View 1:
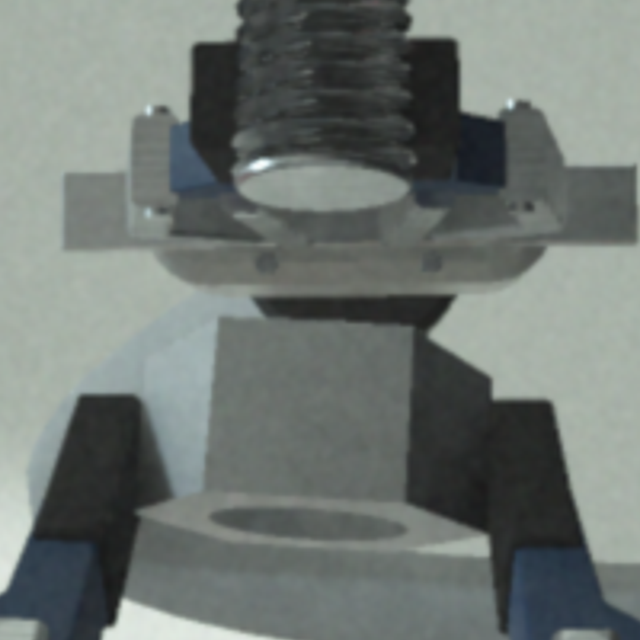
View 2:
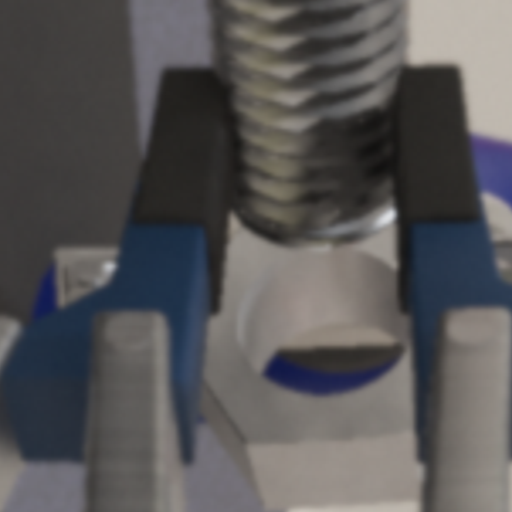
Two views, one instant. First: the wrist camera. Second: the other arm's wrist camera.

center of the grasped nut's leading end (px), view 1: [319, 366]
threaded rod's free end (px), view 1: [324, 189]
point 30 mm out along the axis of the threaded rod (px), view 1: [324, 422]
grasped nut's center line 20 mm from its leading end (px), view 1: [308, 521]
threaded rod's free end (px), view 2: [316, 190]
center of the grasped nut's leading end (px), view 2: [326, 318]
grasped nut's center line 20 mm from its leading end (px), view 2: [338, 390]
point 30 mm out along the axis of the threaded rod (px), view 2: [322, 343]
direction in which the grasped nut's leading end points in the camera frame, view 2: [-0.06, -0.72, -0.69]
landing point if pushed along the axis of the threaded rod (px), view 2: [321, 200]
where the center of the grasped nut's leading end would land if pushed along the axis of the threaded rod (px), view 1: [319, 193]

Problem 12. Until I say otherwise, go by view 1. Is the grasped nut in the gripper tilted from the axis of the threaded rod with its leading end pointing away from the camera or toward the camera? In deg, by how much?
away, 8°

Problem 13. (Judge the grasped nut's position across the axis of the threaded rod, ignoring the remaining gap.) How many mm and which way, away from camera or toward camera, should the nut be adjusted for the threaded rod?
1.8 mm toward the camera.

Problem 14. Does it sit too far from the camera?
Yes.

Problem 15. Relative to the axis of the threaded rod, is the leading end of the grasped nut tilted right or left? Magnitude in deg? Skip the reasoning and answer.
right, 4°

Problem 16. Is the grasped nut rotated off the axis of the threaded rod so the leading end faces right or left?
right

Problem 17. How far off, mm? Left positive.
0.7 mm

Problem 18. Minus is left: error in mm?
-0.7 mm

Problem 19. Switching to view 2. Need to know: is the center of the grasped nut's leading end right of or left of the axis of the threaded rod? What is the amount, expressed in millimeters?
right, 0.7 mm

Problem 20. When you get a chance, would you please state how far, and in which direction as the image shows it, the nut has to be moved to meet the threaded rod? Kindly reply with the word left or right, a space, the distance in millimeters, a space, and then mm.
left 0.7 mm
